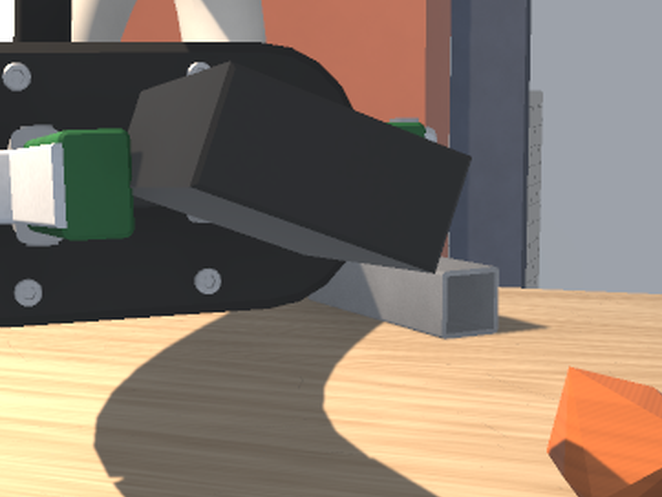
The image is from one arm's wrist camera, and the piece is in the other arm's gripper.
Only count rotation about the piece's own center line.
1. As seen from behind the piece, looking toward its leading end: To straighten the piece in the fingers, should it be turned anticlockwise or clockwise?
Clockwise

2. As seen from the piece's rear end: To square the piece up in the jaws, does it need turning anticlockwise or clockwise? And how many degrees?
Clockwise, 21°

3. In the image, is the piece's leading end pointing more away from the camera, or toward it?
Toward

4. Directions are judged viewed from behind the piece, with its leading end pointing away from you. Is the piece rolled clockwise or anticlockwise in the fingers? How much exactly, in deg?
Anticlockwise, 21°

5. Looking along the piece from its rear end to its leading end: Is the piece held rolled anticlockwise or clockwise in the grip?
Anticlockwise
